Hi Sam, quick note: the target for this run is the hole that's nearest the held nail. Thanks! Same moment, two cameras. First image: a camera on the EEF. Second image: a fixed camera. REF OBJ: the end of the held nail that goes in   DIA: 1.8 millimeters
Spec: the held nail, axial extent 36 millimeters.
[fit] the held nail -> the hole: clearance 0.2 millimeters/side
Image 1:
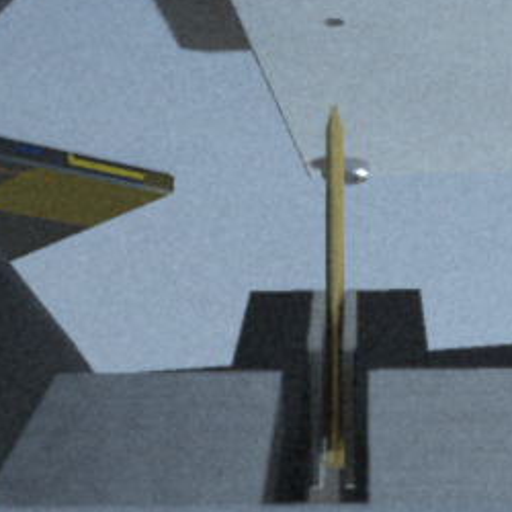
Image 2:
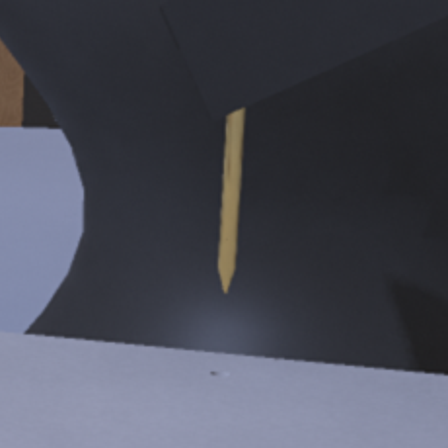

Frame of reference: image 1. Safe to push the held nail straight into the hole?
Yes. It's lined up and straight, so slide it straight in.
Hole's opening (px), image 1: (333, 22)
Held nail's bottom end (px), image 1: (334, 104)
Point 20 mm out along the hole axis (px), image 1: (334, 212)
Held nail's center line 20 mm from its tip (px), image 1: (335, 299)
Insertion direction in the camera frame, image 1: [-0.01, -0.97, 0.25]
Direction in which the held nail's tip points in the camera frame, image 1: [-0.01, -0.97, 0.25]
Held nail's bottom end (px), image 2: (225, 292)
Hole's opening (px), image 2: (220, 373)
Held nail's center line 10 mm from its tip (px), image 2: (230, 198)
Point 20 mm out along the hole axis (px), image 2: (232, 186)
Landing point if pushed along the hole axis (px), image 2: (220, 373)
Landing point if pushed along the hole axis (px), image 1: (333, 22)
